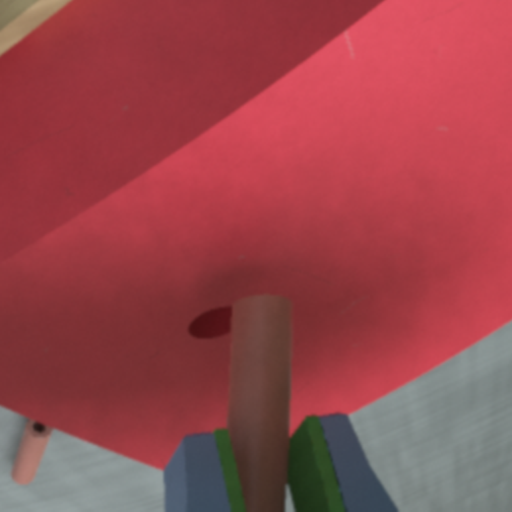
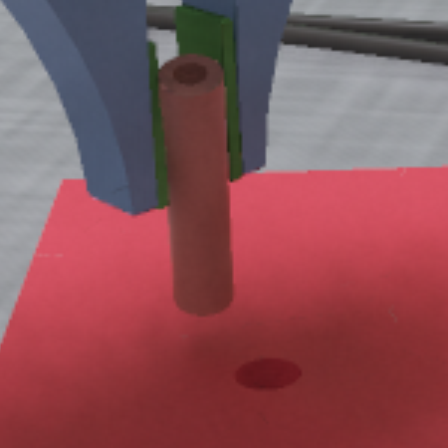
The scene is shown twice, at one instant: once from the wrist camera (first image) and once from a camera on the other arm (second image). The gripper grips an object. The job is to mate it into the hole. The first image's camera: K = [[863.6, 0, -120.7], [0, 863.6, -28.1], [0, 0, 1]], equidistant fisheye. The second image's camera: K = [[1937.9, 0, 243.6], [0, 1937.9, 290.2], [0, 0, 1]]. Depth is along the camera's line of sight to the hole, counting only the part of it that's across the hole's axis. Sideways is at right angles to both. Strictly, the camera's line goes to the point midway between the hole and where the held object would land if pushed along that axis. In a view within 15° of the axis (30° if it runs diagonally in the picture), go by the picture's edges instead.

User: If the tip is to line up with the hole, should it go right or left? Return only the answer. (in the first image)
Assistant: Left

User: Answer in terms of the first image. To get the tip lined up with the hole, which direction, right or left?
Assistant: Left

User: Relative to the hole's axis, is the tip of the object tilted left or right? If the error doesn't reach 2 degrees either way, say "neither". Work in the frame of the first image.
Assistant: Right

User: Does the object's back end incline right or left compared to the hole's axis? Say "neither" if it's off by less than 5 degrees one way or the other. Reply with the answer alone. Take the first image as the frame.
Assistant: Left

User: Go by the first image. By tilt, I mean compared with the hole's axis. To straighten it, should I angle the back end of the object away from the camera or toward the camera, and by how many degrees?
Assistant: Toward the camera, 10 degrees

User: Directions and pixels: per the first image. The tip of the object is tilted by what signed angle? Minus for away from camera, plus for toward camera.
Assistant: +10°

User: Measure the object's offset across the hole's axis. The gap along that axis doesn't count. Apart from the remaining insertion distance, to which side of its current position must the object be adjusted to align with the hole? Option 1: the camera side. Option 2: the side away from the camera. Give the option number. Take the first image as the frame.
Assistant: 2

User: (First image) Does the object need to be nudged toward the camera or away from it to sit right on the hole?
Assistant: Away from it

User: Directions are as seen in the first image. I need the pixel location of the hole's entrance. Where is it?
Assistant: (216, 323)

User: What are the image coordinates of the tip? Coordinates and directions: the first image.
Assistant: (262, 305)

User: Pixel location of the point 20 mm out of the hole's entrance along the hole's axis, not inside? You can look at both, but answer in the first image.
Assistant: (252, 465)

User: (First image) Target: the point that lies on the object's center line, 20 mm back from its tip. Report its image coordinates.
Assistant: (254, 481)

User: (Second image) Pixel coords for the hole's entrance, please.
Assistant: (267, 373)

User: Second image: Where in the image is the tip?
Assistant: (203, 294)

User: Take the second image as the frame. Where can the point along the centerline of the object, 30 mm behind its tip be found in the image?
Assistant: (191, 84)

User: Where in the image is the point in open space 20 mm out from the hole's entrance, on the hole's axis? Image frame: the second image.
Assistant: (257, 205)

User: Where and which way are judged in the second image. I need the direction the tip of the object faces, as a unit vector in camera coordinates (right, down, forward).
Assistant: [0.03, 0.71, 0.70]

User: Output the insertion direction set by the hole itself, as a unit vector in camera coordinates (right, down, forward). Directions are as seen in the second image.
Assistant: [0.06, 0.90, 0.43]

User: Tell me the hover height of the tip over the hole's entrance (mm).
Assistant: 5.5 mm

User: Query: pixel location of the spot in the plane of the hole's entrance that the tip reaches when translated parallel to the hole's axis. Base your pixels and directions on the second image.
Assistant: (207, 338)

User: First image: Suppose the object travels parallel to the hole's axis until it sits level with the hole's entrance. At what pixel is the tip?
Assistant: (250, 267)

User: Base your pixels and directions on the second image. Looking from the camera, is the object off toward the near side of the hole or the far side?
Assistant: Far side

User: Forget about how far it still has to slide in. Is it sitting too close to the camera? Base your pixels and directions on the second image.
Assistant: No
